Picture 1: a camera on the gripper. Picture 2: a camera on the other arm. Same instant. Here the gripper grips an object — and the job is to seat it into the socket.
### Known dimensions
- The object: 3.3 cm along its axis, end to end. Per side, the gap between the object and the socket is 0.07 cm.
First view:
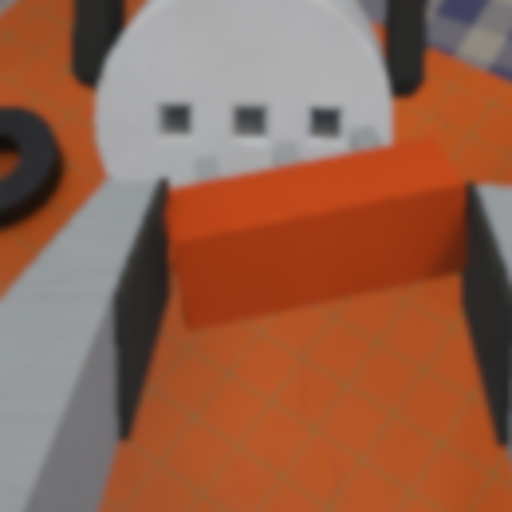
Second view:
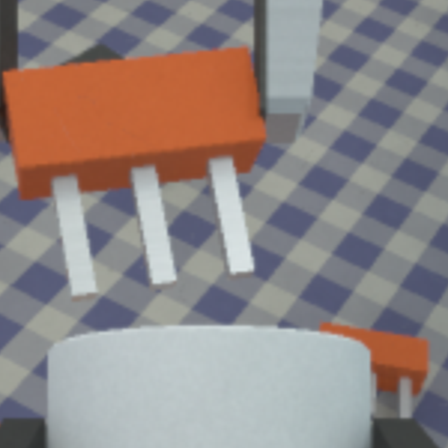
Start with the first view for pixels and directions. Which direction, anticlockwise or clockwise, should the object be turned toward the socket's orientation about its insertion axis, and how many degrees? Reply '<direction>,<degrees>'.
clockwise,9
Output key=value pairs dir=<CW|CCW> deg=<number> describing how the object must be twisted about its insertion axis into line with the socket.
dir=CW deg=9
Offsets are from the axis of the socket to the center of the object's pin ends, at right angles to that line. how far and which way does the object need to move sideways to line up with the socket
6.0 mm left
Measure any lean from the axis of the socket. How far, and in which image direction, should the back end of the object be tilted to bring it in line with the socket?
11° to the left
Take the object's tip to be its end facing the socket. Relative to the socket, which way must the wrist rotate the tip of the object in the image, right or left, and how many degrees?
Right, 11 degrees
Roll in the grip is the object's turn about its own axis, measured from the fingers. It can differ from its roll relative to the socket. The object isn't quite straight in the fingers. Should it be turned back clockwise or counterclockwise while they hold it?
It should be turned back clockwise, 8 degrees.
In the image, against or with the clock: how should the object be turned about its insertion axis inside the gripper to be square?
with the clock
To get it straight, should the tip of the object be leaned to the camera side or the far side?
Lean it 2° to the far side.
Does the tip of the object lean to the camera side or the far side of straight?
It leans to the camera side, by 2°.
